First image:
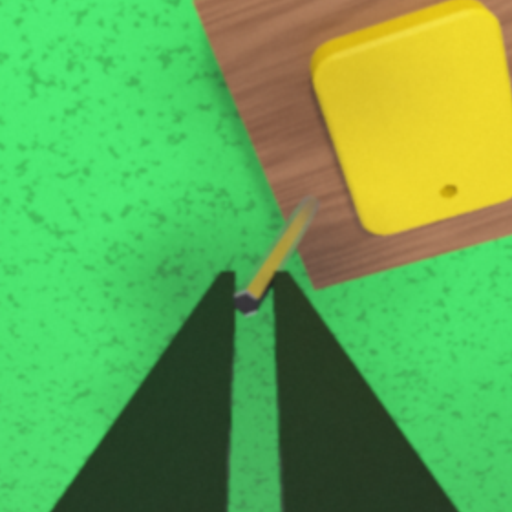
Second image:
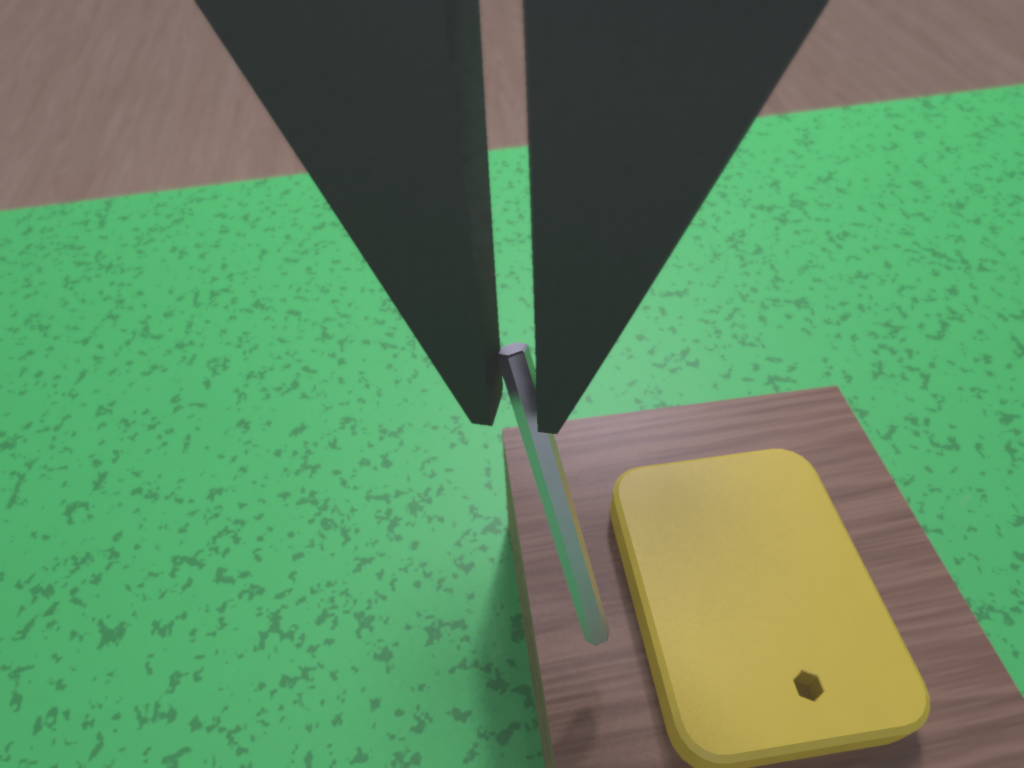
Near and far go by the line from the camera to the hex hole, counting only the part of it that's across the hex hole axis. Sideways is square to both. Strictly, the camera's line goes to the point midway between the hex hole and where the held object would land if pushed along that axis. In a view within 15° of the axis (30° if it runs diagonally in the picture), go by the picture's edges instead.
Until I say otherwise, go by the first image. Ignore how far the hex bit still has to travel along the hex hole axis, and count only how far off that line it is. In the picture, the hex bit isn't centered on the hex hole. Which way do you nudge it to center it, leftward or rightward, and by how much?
Rightward, 34.6 mm
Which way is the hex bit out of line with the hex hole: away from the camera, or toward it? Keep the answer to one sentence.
It is out of line toward the camera.
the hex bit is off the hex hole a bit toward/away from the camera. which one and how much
toward, 13.4 mm
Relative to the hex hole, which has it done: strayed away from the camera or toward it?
toward
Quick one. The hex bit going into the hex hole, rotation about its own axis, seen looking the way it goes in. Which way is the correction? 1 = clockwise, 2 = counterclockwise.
2
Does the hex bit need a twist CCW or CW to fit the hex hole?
It needs a 20° twist CCW.
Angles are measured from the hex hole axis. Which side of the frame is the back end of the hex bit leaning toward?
Left
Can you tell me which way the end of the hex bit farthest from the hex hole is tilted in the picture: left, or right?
Left
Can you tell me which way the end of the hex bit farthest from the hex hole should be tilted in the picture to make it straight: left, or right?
Right
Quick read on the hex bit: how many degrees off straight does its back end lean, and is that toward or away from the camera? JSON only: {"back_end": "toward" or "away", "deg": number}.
{"back_end": "toward", "deg": 25}
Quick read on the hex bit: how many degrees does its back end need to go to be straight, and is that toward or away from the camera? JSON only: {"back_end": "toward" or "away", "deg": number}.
{"back_end": "away", "deg": 25}
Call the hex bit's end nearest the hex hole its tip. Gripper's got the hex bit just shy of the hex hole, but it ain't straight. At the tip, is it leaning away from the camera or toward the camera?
Away
